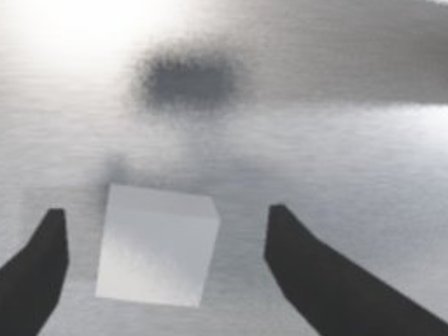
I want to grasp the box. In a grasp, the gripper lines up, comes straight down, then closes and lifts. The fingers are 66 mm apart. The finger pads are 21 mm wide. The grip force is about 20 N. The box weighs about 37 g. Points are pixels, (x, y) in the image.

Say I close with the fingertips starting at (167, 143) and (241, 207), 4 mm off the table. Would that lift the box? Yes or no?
No
